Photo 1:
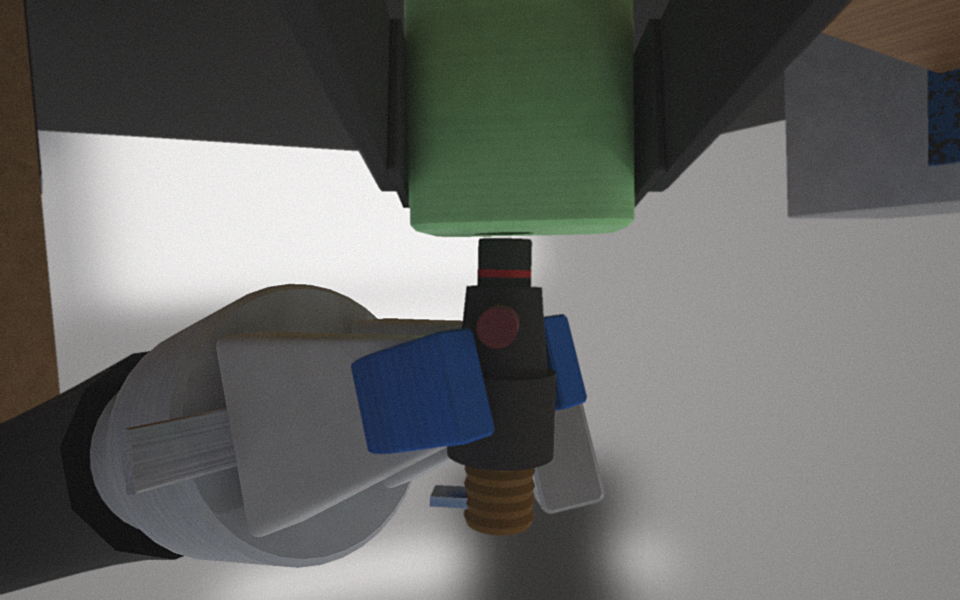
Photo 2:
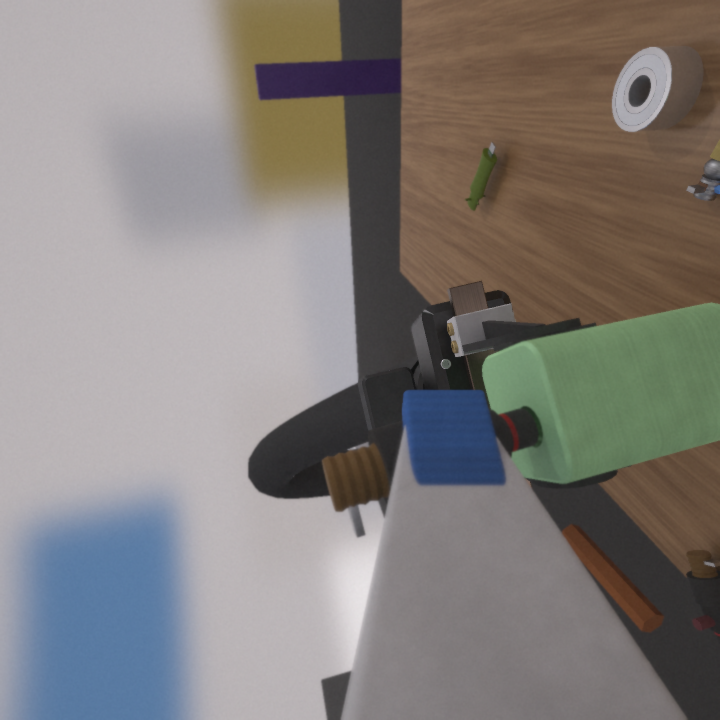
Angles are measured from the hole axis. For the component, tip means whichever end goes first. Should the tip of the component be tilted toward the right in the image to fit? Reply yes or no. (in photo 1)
no

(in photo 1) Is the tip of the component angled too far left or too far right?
Too far right

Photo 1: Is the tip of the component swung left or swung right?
It's swung right.
